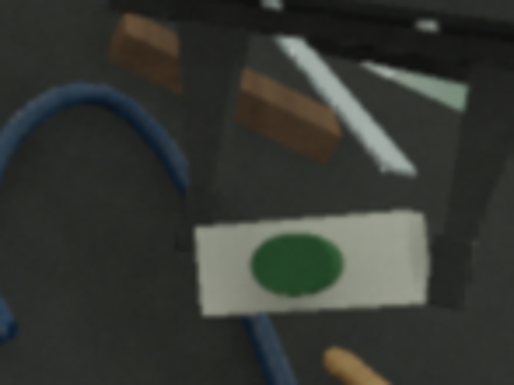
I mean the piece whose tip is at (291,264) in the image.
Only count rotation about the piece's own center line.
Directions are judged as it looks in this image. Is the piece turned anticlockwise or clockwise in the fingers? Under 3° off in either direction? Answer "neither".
anticlockwise
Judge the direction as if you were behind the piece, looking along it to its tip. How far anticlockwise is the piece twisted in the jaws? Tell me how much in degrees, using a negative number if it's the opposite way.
-15.6
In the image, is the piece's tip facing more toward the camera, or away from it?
toward
